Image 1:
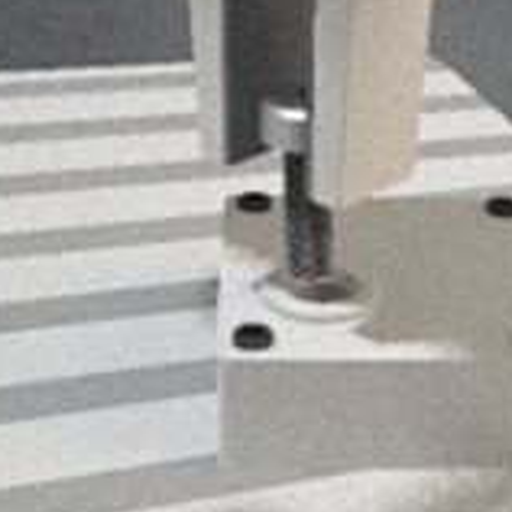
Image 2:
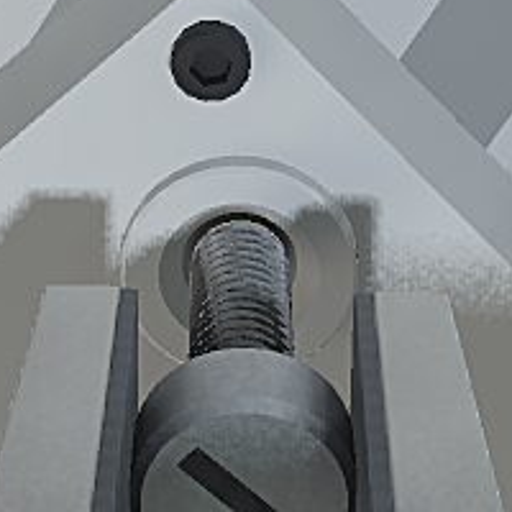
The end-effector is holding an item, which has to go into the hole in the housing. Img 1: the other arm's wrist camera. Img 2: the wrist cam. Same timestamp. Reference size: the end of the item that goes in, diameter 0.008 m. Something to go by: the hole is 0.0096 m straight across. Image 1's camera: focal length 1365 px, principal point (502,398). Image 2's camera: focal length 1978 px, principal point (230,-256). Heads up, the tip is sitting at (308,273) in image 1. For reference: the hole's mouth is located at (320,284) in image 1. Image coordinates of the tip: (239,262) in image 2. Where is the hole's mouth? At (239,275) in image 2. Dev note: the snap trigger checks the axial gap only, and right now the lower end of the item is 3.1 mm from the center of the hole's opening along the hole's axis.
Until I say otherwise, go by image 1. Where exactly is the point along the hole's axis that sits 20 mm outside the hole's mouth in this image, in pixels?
(323,171)
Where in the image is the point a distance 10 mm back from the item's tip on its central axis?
(308,216)
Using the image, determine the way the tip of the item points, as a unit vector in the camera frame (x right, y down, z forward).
[-0.07, 0.85, 0.52]
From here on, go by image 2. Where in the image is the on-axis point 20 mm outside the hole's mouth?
(235,424)
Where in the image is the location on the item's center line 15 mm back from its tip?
(241,372)
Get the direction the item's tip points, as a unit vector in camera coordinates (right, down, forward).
[-0.01, -0.28, 0.96]
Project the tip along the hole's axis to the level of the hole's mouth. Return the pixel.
(240,242)
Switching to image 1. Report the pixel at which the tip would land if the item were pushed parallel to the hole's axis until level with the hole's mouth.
(308,290)
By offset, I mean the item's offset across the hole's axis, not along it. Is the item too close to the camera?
Yes.
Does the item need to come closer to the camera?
No.
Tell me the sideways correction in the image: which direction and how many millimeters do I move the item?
Right, 2 mm
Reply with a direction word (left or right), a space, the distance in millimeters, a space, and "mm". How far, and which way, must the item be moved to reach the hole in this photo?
right 2 mm
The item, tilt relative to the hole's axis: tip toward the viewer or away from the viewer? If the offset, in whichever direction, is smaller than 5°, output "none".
none
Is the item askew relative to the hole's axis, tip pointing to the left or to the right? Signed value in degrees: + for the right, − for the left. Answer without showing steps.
1
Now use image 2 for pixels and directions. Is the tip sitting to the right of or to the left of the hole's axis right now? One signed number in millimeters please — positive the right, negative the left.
0
